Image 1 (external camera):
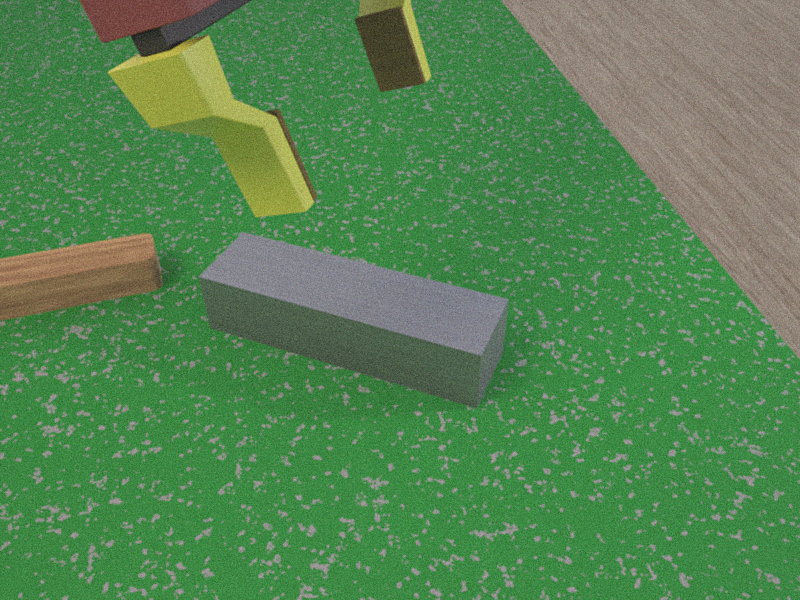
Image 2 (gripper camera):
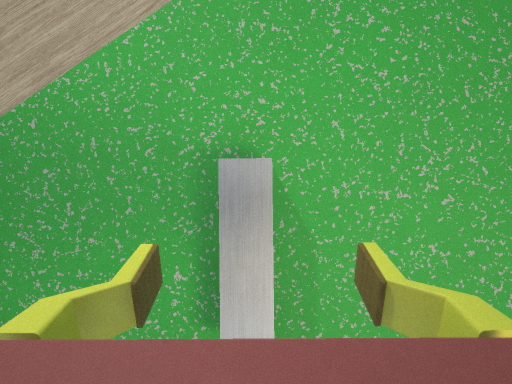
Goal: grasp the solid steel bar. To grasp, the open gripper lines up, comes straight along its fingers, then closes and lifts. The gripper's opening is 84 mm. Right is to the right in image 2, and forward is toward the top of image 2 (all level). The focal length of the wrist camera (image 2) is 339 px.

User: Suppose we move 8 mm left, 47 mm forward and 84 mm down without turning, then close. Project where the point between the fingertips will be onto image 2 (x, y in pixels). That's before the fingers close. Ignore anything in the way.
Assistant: (246, 168)

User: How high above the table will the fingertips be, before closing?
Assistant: 18 mm

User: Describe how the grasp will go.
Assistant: It swings in the fingers, since they grip too far from its center of mass.

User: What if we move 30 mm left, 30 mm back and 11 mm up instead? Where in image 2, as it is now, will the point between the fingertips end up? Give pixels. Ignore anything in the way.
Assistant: (182, 344)

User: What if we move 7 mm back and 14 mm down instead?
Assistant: (258, 271)
